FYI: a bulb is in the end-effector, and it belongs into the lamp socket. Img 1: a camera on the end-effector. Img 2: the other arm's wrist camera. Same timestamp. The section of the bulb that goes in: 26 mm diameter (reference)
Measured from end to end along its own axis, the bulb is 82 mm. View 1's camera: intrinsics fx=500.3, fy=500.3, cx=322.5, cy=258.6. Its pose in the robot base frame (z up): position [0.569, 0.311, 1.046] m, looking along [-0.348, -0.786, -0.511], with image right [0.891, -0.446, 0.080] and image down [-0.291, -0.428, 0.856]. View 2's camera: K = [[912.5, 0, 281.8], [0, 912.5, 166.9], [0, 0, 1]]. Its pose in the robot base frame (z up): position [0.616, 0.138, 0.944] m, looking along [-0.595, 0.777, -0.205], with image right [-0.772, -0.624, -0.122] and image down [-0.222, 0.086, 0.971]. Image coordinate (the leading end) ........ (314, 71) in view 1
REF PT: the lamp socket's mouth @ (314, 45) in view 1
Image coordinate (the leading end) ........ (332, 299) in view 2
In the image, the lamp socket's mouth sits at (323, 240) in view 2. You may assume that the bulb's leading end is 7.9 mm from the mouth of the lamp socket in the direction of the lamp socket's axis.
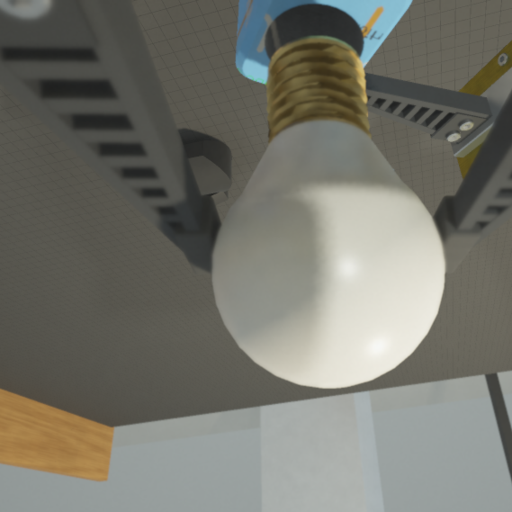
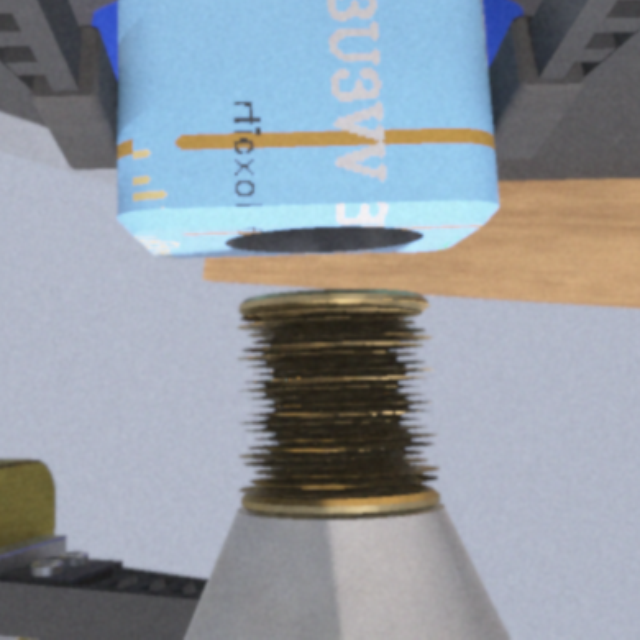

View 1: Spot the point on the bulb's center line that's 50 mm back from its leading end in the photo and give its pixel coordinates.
(326, 243)

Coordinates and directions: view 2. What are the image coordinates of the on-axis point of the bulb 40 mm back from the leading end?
(345, 628)

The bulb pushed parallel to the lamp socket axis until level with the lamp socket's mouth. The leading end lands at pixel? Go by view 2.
(330, 240)

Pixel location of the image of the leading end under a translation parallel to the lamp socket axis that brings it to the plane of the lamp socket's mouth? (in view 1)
(314, 48)

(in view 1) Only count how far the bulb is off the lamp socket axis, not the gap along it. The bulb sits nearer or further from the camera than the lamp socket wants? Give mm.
Further, 0.9 mm.

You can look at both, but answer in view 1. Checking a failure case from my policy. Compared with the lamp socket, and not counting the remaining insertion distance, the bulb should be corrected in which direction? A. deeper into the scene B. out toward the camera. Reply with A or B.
B

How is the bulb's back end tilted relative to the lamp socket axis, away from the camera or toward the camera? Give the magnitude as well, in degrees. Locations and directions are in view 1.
away, 1 degree

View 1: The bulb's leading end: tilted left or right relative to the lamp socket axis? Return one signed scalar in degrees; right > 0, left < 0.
-2

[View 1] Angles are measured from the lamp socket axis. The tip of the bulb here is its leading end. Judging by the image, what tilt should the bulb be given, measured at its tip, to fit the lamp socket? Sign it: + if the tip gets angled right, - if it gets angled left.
2°
